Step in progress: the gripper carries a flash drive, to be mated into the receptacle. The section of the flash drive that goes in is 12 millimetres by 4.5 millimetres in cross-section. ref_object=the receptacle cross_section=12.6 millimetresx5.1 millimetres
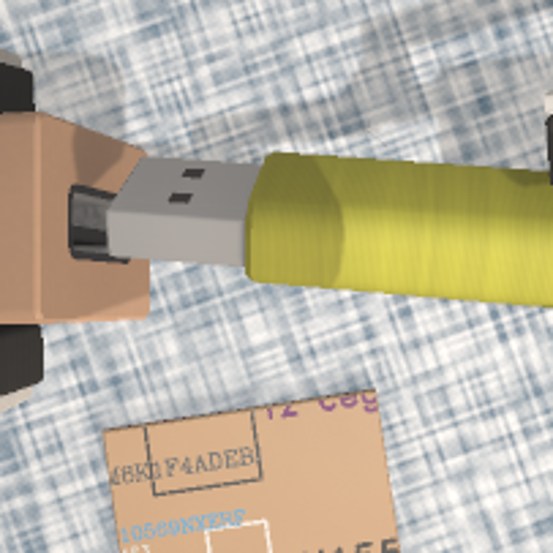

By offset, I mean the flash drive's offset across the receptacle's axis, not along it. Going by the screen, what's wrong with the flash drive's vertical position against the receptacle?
It's high
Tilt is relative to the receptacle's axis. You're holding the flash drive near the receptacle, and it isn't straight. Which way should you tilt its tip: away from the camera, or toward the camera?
away
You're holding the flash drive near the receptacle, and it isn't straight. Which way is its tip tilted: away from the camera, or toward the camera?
toward
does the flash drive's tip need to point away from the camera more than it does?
yes
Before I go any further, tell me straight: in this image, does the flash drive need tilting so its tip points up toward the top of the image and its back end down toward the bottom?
No
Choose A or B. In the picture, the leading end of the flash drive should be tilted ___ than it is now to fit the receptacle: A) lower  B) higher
A
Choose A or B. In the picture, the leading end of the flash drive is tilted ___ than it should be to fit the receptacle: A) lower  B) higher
B
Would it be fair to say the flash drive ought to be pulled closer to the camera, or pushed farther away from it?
pushed
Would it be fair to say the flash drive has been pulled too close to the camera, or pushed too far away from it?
pulled
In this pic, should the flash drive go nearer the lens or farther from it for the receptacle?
Farther
